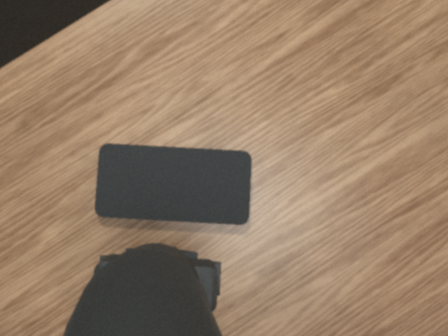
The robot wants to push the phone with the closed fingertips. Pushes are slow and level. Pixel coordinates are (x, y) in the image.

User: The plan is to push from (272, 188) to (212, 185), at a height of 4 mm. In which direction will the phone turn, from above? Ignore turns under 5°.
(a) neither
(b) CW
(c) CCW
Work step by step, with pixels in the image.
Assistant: In the image, it goes mostly left.
The center of mass is at (173, 183).
The push's line passes through the center of mass.
Pushing left, through the center of mass, slides it with almost no turn.
Answer: a
